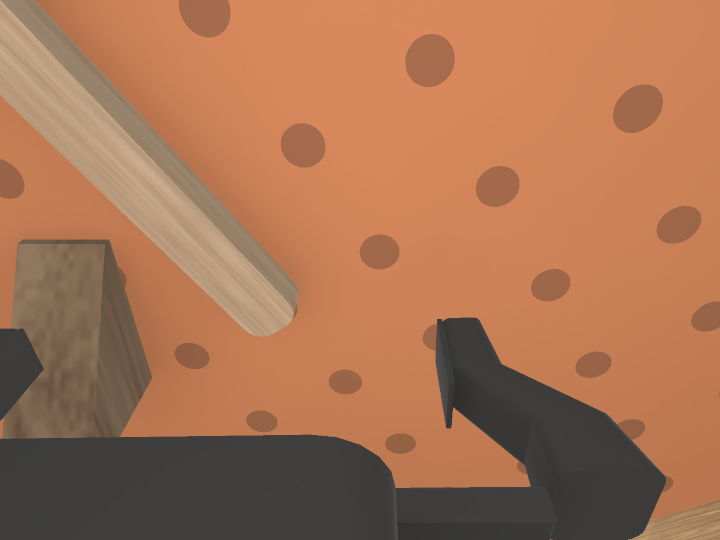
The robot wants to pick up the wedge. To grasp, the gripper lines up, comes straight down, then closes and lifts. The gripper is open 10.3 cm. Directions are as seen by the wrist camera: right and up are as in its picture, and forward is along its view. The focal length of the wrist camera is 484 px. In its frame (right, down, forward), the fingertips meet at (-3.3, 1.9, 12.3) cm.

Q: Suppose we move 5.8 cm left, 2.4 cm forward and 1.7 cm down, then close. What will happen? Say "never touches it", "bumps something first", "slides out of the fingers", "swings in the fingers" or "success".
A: success
